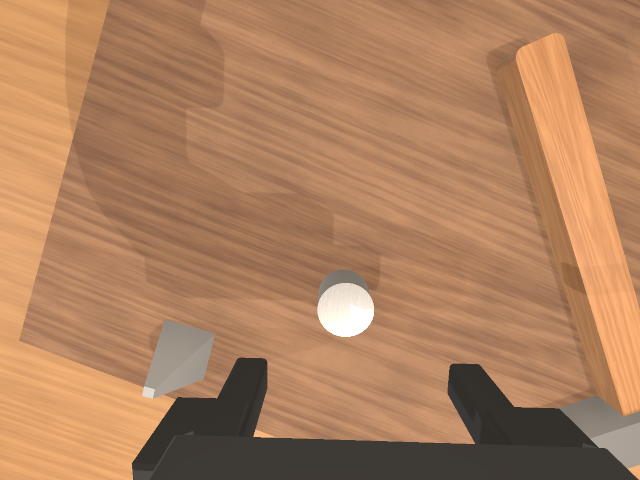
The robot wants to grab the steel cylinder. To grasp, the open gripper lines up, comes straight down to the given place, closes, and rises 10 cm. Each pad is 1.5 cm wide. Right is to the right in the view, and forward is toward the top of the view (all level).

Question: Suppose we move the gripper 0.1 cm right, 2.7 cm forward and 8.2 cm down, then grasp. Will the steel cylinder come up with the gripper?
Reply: No.

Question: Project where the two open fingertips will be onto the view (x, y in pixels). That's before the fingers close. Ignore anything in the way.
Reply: (291, 262) and (408, 265)

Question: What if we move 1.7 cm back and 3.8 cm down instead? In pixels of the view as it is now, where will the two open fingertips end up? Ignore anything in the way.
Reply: (280, 363) and (421, 367)

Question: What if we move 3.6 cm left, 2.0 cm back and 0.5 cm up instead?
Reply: (180, 423) and (359, 428)
